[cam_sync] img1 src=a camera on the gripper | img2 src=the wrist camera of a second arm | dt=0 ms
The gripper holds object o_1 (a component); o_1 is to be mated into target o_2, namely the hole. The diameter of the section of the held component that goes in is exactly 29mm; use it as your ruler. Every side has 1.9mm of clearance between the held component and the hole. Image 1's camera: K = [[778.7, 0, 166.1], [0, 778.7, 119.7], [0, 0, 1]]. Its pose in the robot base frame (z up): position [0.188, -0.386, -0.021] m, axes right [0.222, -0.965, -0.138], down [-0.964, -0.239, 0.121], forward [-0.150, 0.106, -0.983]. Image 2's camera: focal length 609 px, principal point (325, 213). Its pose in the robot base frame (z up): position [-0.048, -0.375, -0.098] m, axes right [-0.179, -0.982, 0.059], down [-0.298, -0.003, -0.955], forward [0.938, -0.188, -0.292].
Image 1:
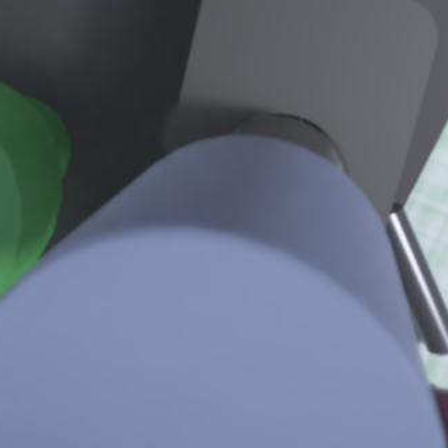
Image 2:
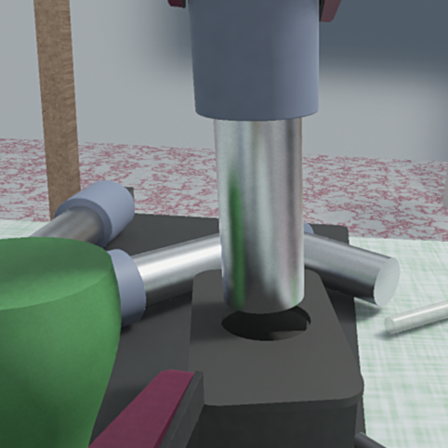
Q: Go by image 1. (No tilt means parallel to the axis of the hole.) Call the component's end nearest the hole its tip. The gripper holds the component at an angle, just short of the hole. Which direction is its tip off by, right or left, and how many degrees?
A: Right, 4 degrees
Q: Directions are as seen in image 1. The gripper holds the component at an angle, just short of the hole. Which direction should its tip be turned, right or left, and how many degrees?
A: Left, 4 degrees
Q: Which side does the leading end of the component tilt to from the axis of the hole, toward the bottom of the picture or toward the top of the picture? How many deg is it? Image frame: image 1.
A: 0 degrees
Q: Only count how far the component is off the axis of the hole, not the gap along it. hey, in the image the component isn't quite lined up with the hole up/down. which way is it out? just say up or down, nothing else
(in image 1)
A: up
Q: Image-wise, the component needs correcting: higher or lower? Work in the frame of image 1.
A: Lower
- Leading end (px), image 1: (276, 181)
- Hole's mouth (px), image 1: (277, 183)
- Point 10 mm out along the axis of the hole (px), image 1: (277, 192)
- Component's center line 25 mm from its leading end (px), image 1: (267, 207)
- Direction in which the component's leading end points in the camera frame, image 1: [0.20, -0.12, 0.97]
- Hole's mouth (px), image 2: (265, 318)
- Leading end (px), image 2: (264, 294)
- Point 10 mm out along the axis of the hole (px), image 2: (266, 293)
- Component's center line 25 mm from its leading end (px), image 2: (261, 229)
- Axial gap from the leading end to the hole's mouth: 8.7 mm
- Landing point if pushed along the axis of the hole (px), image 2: (263, 316)
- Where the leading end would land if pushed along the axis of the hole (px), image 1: (276, 173)
